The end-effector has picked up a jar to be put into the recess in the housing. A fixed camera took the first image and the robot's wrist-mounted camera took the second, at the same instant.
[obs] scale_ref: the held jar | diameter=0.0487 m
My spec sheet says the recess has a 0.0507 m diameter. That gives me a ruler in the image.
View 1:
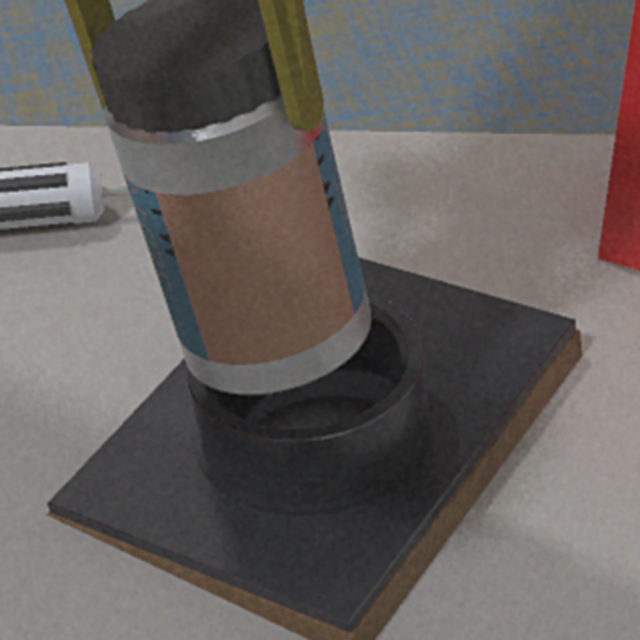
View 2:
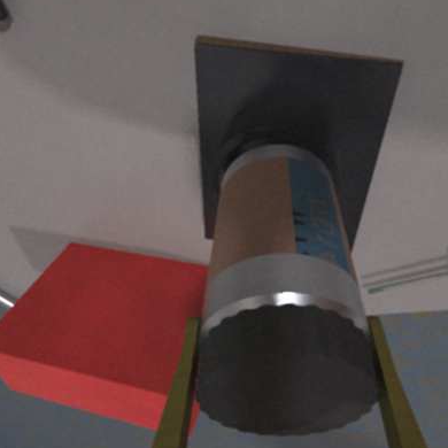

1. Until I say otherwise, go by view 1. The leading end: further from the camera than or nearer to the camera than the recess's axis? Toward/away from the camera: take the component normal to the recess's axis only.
nearer
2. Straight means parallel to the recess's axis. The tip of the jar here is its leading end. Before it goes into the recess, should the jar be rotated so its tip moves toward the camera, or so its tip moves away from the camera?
It should be rotated so its tip moves away from the camera.
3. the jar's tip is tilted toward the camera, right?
yes
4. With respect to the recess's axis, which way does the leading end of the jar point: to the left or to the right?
right
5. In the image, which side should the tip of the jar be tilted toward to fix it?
Left
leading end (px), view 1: (279, 339)
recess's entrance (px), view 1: (304, 358)
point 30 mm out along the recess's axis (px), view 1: (292, 266)
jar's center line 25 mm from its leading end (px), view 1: (255, 257)
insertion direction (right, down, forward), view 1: [0.11, 0.67, 0.74]
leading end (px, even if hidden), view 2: (276, 188)
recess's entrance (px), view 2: (274, 185)
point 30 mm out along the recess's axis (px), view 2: (266, 229)
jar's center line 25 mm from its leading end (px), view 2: (278, 229)
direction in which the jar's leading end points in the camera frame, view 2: [0.00, -0.57, 0.82]
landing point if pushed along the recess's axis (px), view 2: (279, 173)
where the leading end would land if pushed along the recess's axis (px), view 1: (284, 373)
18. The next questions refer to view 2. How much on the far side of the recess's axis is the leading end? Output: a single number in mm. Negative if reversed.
-7.4
